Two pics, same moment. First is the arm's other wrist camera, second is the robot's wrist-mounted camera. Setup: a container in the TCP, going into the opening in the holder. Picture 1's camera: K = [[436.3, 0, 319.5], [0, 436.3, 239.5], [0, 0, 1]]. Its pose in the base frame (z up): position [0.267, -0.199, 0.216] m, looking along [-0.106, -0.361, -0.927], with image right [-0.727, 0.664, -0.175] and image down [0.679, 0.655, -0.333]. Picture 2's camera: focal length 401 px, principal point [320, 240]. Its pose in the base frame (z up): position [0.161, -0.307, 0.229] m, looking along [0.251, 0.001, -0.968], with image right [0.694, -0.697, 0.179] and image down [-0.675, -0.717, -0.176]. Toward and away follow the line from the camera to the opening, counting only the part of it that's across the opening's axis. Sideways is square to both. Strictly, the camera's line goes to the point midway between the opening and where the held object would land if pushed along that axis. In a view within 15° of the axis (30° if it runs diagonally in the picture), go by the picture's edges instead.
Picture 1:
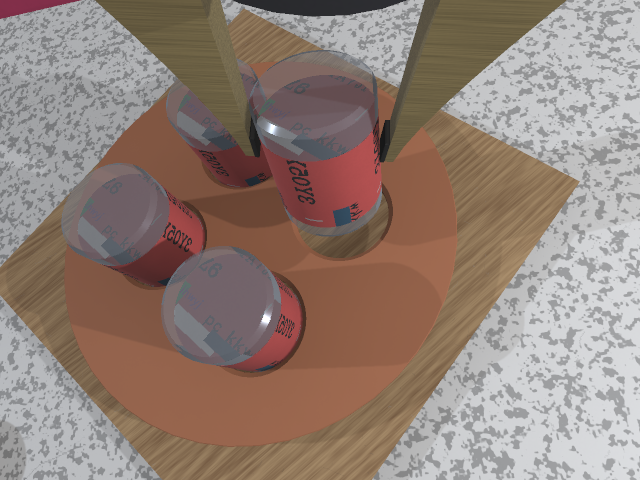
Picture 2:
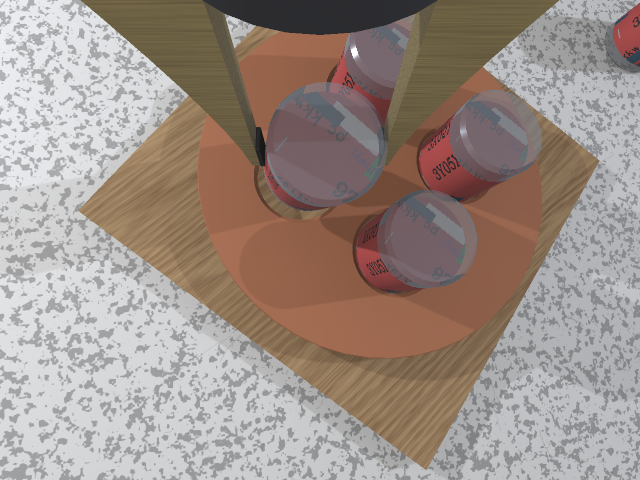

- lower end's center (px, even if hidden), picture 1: [332, 197]
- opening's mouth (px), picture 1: [340, 211]
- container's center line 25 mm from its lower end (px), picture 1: [325, 159]
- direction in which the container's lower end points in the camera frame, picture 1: [0.15, 0.53, 0.84]
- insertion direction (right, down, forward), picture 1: [0.18, 0.33, 0.93]
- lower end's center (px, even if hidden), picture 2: [307, 167]
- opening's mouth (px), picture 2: [300, 177]
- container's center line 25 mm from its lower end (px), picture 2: [315, 159]
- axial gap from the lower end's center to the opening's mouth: 15.8 mm
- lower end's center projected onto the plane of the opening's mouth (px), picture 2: [303, 177]
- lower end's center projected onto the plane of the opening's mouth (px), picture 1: [337, 212]
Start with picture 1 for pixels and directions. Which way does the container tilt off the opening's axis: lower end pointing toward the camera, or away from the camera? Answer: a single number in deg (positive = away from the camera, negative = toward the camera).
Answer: -11
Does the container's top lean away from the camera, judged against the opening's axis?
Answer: yes
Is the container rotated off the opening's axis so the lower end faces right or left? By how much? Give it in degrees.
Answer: left, 5°
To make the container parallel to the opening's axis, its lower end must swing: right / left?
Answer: right
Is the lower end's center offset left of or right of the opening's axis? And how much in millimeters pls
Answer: left, 1.4 mm
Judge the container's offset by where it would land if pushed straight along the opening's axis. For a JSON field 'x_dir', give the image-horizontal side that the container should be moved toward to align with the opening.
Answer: right
